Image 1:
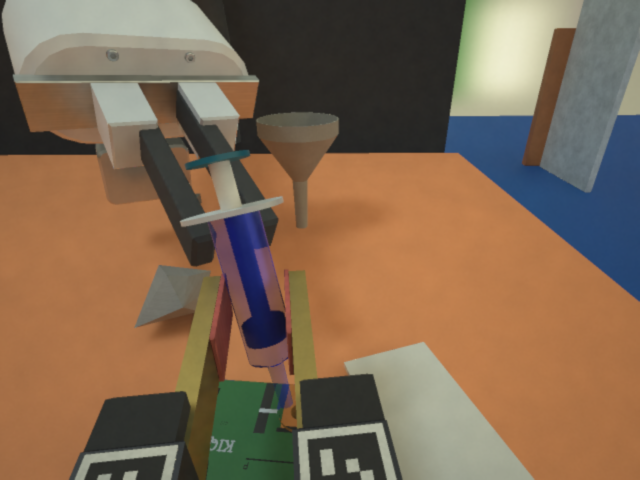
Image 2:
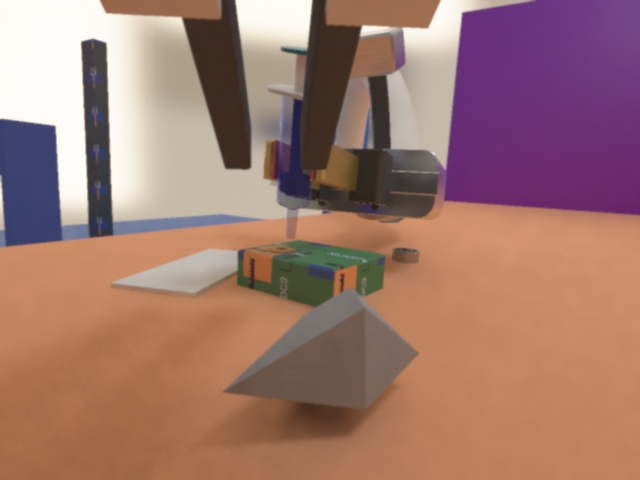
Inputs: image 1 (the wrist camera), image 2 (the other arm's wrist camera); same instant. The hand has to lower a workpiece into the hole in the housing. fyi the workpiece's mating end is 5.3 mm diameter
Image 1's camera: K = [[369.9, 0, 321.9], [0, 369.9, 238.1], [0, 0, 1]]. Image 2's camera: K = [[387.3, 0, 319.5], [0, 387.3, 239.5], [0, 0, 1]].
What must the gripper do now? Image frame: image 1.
Swing the workpiece's top 10 degrees right and 17 degrees closer to the camera, pivoting on its tip. Shift the workpiece 4 mm right and 1 mm farther from the camera. Then push it straight in.
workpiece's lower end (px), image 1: (286, 404)
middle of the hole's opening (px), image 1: (299, 411)
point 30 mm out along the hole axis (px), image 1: (295, 344)
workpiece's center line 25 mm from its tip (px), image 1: (267, 335)
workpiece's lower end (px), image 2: (290, 236)
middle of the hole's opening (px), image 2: (281, 248)
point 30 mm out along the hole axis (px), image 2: (283, 185)
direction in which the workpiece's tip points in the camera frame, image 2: [-0.10, 0.87, 0.48]
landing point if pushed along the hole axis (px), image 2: (290, 249)
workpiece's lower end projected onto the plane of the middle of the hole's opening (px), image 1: (287, 416)
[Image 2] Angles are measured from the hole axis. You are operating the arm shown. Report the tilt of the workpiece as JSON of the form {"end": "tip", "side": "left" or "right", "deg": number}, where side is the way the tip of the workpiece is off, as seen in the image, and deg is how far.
{"end": "tip", "side": "left", "deg": 2}
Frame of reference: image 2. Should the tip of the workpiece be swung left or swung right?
It should be swung right.
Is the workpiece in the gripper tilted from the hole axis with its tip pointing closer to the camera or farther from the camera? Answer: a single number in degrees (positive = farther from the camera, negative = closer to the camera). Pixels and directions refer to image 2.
20
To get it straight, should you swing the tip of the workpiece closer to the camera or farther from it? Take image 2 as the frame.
closer
